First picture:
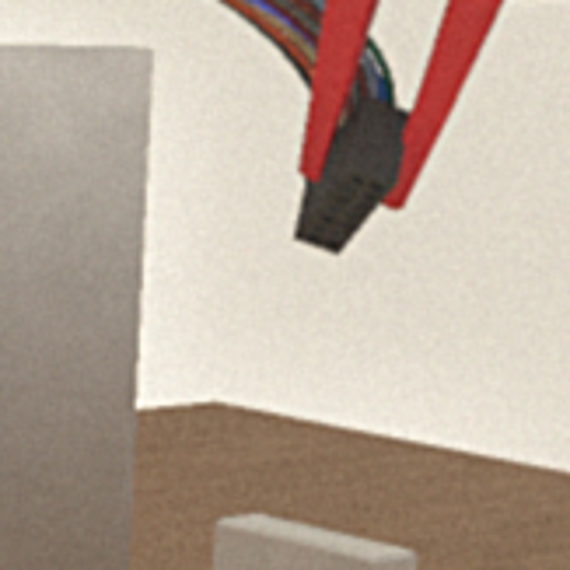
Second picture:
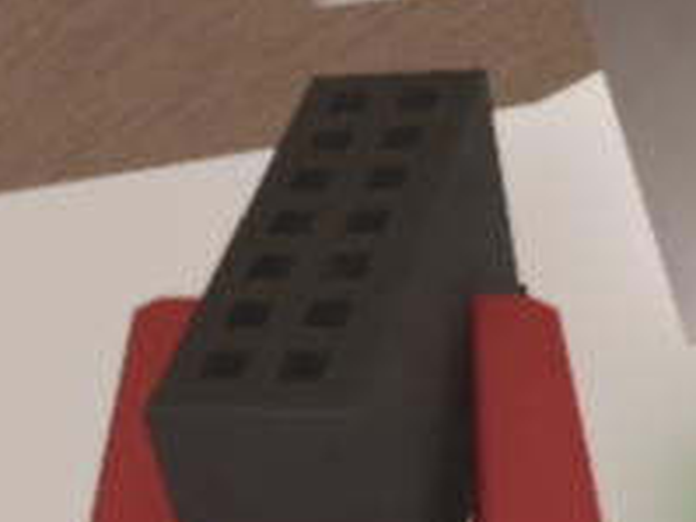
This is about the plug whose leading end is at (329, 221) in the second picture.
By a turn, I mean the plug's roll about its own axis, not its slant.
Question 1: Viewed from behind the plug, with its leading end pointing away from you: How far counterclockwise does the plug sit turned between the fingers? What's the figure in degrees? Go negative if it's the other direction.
14.4
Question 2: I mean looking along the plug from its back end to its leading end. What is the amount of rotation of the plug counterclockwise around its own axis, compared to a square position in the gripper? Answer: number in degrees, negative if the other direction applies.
14.4
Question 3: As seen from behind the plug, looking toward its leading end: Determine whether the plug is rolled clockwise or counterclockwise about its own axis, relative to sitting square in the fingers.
Counterclockwise
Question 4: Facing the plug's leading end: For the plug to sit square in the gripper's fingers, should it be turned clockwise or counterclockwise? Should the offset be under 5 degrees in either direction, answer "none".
Counterclockwise
